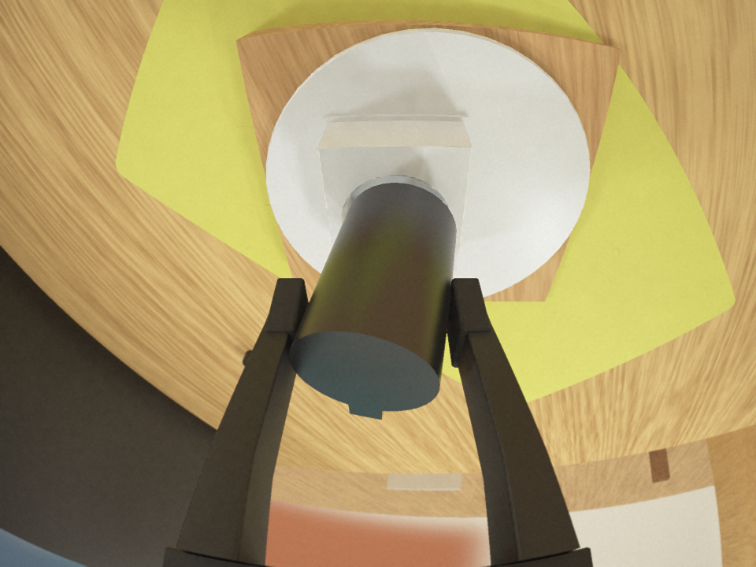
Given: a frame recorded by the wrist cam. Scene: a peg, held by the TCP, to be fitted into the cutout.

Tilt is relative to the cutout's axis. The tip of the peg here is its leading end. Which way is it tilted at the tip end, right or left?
right
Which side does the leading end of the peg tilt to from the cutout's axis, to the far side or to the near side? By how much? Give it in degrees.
0°
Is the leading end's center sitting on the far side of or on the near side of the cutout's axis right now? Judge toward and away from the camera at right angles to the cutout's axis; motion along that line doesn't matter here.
near side
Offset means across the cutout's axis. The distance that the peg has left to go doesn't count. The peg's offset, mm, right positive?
2.0 mm
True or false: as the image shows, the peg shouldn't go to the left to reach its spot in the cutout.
False
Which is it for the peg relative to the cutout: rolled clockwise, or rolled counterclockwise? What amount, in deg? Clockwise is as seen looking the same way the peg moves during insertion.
clockwise, 2°
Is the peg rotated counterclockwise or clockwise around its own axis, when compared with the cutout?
clockwise
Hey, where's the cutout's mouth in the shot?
[395, 221]
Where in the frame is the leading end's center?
[400, 230]
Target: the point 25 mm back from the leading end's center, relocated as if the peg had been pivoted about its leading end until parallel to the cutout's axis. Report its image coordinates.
[400, 280]
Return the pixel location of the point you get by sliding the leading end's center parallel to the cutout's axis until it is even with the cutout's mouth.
[401, 212]
